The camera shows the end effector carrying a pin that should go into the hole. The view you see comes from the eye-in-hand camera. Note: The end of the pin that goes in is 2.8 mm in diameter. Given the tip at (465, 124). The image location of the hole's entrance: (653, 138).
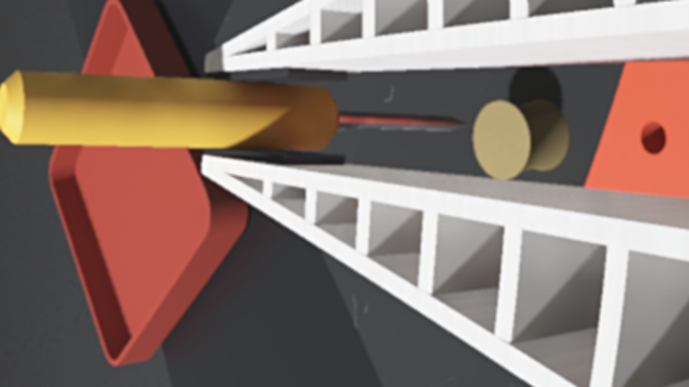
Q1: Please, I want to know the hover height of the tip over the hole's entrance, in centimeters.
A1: 0.8 cm
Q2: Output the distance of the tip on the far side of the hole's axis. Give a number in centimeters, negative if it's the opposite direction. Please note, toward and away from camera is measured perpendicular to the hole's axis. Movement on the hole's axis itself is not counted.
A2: 3.7
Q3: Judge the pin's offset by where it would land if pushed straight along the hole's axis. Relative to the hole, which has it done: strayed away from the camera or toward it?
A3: away
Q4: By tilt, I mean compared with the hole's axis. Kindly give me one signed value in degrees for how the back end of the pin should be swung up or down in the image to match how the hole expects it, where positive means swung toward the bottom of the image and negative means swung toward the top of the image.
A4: +6.3°
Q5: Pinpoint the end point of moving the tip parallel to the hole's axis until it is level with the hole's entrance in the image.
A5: (493, 120)
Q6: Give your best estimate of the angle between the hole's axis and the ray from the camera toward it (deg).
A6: 31.1°
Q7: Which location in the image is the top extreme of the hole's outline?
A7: (651, 121)
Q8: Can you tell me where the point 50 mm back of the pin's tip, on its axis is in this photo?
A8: (237, 114)
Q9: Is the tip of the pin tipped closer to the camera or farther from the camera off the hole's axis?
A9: Closer
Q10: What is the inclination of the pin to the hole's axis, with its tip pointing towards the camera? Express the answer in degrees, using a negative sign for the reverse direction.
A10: 4.8
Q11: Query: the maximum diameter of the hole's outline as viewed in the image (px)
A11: 34 px
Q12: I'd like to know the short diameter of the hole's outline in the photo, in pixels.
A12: 26 px
